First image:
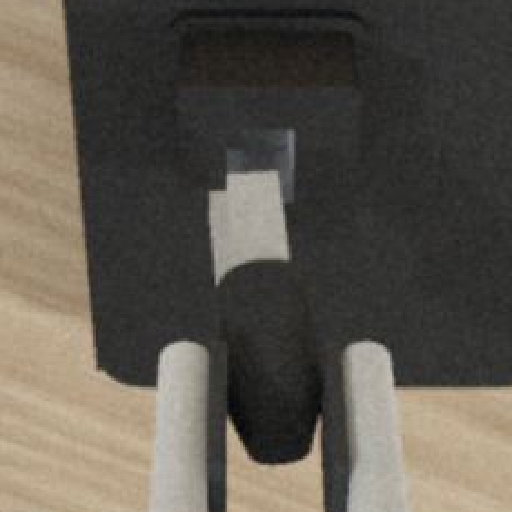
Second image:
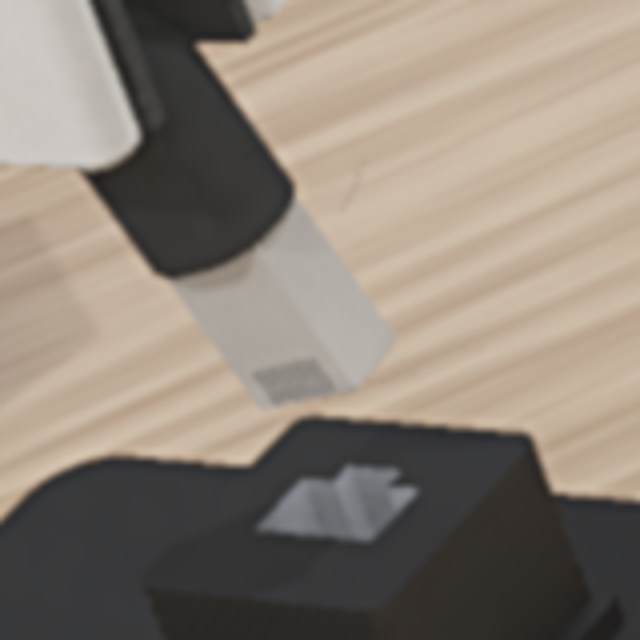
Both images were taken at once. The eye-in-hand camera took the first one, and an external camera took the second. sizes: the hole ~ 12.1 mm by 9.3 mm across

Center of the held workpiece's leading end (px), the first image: [251, 200]
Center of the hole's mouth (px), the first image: [267, 167]
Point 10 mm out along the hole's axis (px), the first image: [268, 207]
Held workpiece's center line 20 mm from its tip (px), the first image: [265, 323]
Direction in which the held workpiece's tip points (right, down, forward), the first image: [-0.09, -0.80, 0.60]
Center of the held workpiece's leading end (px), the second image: [330, 376]
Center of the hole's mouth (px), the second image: [337, 509]
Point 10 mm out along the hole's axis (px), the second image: [298, 408]
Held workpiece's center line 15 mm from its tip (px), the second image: [228, 234]
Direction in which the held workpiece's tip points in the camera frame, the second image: [0.55, 0.79, 0.28]
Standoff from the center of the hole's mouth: 11.7 mm
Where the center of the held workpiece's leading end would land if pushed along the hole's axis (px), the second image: [374, 494]
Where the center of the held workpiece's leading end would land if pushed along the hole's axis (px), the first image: [250, 153]

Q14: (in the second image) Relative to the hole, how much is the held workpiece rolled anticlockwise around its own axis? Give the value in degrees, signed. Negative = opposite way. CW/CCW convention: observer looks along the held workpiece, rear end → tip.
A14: 0

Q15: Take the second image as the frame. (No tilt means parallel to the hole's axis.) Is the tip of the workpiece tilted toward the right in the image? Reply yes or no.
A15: yes

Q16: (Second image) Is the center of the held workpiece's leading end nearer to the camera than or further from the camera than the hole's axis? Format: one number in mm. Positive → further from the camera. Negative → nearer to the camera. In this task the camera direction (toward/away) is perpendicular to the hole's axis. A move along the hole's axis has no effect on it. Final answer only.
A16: 0.0

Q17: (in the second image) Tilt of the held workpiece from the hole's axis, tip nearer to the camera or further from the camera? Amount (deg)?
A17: 7° nearer

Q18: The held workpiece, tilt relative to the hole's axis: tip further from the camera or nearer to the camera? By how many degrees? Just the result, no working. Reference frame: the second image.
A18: 7° nearer

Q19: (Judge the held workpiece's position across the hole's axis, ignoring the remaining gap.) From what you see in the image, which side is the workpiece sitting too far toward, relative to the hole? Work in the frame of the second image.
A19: The right

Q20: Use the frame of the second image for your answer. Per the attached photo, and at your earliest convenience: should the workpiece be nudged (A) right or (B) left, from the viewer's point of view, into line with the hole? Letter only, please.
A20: B

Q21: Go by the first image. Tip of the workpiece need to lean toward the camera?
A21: No

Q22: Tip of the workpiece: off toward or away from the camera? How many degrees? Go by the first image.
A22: Toward, 15°
